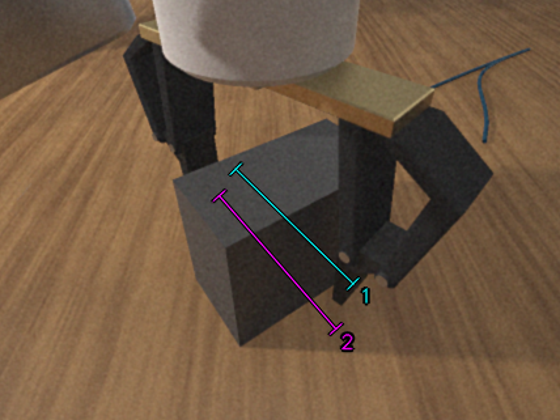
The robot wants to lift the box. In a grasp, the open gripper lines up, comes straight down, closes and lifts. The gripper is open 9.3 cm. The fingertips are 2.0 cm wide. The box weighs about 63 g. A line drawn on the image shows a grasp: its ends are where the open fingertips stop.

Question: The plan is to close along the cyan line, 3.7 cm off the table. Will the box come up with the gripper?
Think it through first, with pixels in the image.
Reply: Open fingertips: [235, 169] and [353, 283]
Way in: clear.
The fingers overlap it by 3.0 cm from their tips.
Width at the pads: 4.4 cm
Once gripped, the pads press on it head-on.
Weight: about 63 g
Center of mass: [286, 225], 0.1 cm horizontally from the middle of where it's gripped
The pads can hold that.
Answer: Yes.
